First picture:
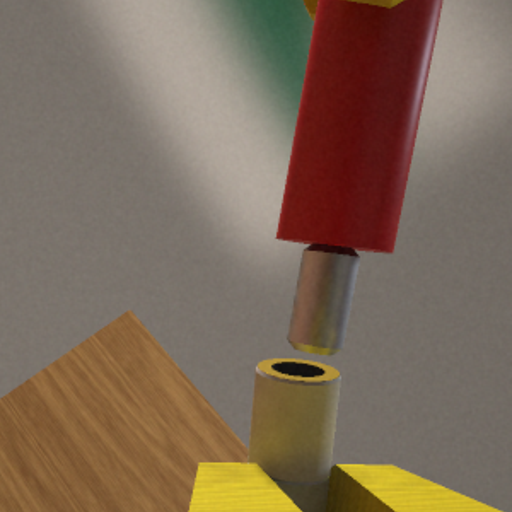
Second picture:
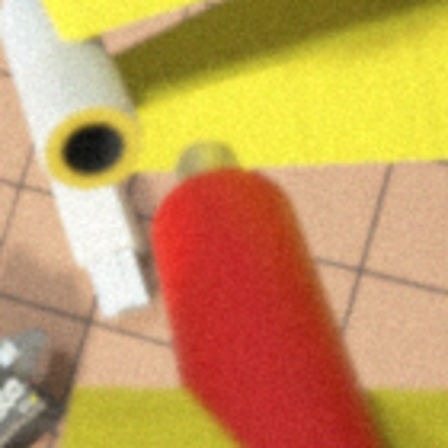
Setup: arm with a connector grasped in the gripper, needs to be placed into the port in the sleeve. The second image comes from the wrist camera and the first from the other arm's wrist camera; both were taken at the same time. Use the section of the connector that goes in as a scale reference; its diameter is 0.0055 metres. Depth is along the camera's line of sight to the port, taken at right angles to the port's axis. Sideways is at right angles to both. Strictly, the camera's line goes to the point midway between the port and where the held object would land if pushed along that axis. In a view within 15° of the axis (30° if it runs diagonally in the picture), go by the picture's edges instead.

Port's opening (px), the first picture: (297, 369)
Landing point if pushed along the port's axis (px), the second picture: (191, 134)
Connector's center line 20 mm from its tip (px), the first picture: (349, 156)
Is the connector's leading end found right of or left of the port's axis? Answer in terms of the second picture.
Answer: Right
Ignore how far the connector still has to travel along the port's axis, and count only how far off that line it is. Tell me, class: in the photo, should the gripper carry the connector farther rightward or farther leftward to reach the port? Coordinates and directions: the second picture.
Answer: It should carry it farther leftward.
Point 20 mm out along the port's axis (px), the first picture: (315, 195)
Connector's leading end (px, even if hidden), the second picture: (205, 162)
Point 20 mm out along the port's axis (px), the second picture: (145, 288)
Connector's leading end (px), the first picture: (313, 351)
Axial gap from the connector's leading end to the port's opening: 4.6 mm
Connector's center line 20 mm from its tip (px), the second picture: (241, 292)
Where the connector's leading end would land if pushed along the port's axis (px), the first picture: (308, 393)
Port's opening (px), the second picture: (92, 149)
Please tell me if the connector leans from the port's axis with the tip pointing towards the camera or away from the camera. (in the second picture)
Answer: Away
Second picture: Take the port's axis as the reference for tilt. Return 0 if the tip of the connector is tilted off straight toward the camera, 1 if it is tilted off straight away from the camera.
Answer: 1
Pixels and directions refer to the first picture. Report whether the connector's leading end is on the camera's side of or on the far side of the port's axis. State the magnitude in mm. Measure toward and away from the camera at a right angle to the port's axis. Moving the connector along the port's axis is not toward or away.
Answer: 8.7 mm to the camera's side
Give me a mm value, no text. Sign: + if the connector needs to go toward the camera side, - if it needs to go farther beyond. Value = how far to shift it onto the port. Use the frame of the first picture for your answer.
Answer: -8.7
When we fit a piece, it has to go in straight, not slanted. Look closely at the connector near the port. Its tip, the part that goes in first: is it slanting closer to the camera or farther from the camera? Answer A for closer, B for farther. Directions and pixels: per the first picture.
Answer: A
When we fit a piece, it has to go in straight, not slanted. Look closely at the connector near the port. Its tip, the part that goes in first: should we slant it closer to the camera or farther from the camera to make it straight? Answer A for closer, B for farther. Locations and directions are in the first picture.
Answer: B
